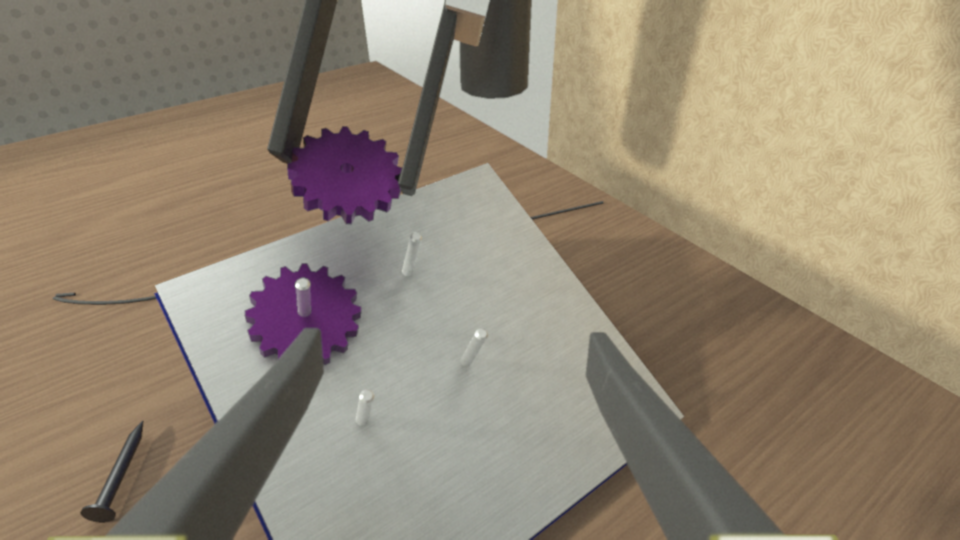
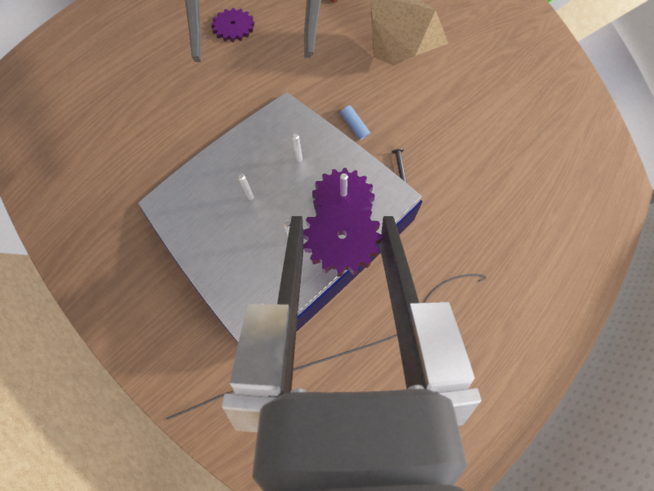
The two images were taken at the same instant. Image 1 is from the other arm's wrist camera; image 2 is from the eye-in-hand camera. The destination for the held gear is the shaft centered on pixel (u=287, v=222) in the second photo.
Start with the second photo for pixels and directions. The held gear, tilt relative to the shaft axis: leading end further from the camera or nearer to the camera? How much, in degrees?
0°

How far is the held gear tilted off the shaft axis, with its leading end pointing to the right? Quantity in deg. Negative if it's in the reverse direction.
0

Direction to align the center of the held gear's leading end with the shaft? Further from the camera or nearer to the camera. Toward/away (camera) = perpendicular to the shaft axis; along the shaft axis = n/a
further

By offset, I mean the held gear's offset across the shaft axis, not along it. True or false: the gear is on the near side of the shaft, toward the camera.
True
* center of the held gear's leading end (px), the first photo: [346, 178]
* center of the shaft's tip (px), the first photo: [416, 236]
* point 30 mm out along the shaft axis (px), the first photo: [427, 193]
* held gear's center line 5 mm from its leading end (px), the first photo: [346, 171]
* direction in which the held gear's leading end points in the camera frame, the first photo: [-0.23, 0.50, 0.83]
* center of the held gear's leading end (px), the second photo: [341, 238]
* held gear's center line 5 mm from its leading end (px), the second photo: [342, 235]
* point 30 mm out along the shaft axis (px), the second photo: [280, 199]
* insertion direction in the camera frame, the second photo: [0.03, 0.39, 0.92]
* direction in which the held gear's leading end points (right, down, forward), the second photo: [0.03, 0.39, 0.92]
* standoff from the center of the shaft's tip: 7 mm
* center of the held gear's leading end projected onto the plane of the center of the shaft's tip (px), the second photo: [341, 243]
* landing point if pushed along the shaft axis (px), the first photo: [345, 188]
